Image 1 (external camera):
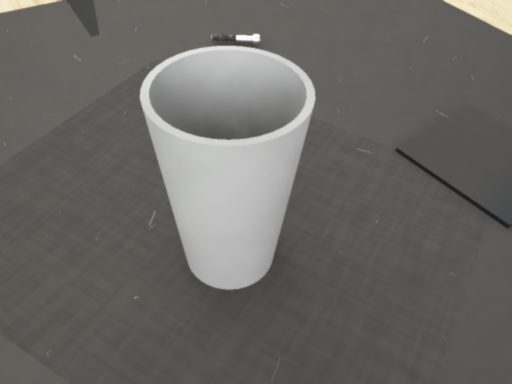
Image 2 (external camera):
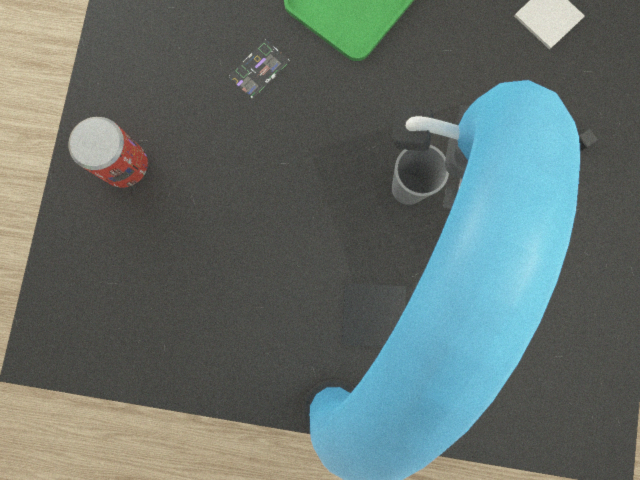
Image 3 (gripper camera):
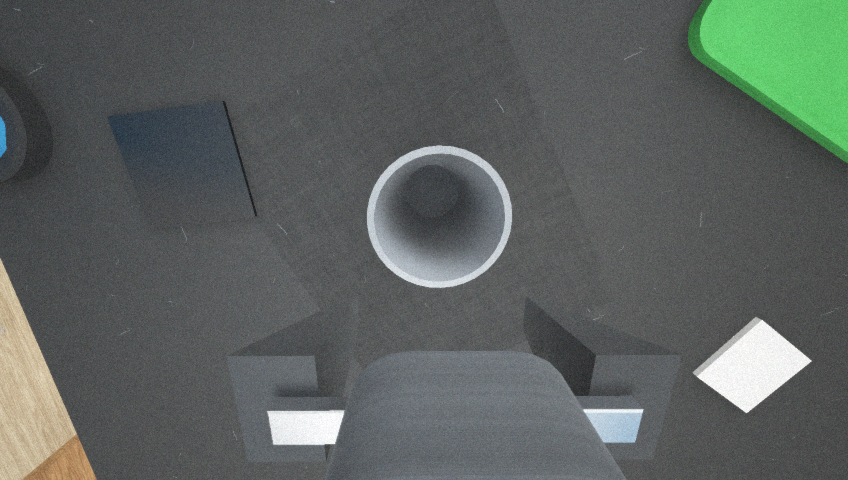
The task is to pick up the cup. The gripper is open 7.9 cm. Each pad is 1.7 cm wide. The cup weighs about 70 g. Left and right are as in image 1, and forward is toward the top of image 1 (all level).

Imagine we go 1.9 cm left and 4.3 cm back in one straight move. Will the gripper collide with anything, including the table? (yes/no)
no
